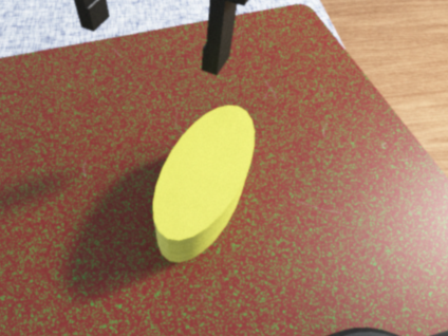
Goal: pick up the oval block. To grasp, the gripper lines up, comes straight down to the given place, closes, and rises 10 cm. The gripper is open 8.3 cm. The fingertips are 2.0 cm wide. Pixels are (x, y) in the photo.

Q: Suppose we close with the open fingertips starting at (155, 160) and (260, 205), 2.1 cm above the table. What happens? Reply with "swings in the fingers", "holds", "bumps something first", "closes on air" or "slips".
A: holds
